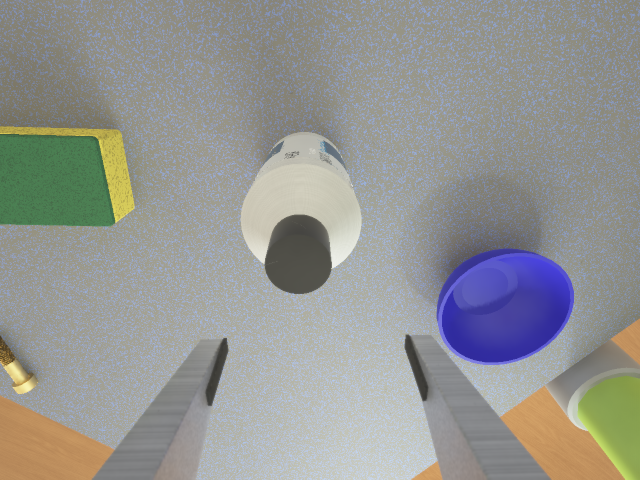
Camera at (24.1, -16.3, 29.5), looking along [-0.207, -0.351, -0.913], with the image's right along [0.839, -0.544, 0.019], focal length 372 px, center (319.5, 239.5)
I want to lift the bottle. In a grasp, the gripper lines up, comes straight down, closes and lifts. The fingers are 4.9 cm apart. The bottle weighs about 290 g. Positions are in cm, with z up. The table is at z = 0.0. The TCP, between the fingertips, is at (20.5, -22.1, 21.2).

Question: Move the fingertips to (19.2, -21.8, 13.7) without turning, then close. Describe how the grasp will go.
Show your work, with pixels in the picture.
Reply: Open fingertips: (236, 245) and (342, 243)
Their height above the table: 13.7 cm
Way in: clear.
The fingers overlap it by 2.1 cm from their tips.
Width at the pads: 2.7 cm
Once gripped, the pads press on it head-on.
Weight: about 290 g
Center of mass: (303, 197), 0.2 cm horizontally from the middle of where it's gripped
The pads can hold that.
Answer: It's held firmly, and lifts cleanly.
